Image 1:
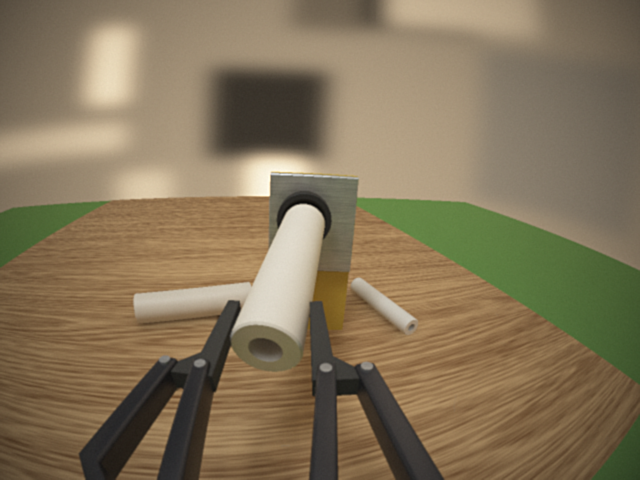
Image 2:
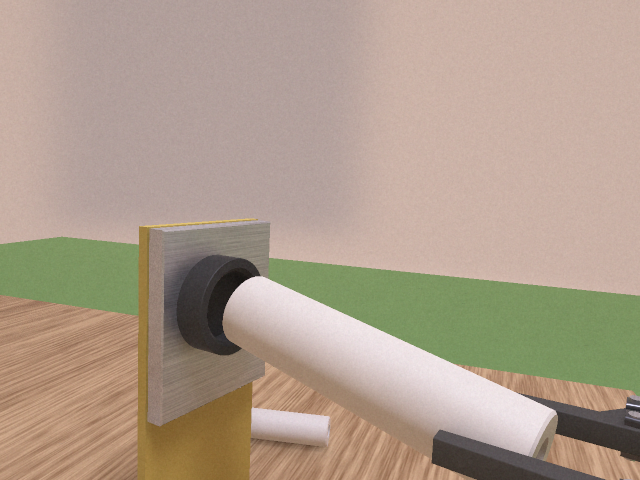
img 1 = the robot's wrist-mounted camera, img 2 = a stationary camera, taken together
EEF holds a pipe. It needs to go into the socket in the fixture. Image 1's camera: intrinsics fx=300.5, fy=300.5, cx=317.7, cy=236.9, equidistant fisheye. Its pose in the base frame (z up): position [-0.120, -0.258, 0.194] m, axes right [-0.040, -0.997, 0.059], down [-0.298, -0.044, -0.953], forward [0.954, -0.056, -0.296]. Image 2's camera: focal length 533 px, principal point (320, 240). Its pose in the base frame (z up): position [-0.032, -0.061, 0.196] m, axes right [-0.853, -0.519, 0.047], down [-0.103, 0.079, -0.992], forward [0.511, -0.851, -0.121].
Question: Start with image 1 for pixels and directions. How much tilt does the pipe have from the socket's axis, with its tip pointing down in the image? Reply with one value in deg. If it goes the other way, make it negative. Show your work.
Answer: Tip at (304, 223)
50 mm back along its center line: (294, 253)
If it were straight, that would be at (303, 242)
The difference has a component of 11.4 px down in the image
At about 1.37 px/mm, that's 11.4 / 1.37 = 8.3 mm
Its back end leans asin(8.3 / 50) = 10° that way, so its tip points up in the image
Answer: -10
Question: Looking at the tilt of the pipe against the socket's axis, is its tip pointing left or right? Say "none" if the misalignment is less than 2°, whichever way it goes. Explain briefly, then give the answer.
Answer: Tip at (304, 223)
50 mm back along its center line: (294, 253)
If it were straight, that would be at (303, 242)
The difference has a component of 9.3 px left
At about 1.45 px/mm, that's 9.3 / 1.45 = 6.4 mm
Its back end leans asin(6.4 / 50) = 7° that way, so its tip points right
Answer: Right
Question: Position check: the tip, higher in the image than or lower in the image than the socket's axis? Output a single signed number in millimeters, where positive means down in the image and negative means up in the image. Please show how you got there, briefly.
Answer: Tip at (304, 223), socket at (304, 220)
Gap along the axis ≈ 9.7 mm
Pushed straight in, it lands at (304, 220)
Its miss has a component of 0.0 px up in the image
Scale that way ≈ 1.11 px/mm
Offset = 0.0 / 1.11 = 0.0 mm
Answer: 0.0
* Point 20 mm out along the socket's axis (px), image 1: (304, 226)
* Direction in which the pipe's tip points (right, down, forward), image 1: [0.09, -0.45, 0.89]
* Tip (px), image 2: (250, 310)
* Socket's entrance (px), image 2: (234, 306)
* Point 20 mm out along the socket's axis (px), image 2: (267, 313)
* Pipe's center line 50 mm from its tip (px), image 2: (330, 352)
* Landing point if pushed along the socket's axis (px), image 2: (234, 306)
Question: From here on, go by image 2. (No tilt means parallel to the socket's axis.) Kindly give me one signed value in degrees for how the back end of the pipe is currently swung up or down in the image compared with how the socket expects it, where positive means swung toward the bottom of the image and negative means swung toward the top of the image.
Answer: +12°
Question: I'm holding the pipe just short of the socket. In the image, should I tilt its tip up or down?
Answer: Down
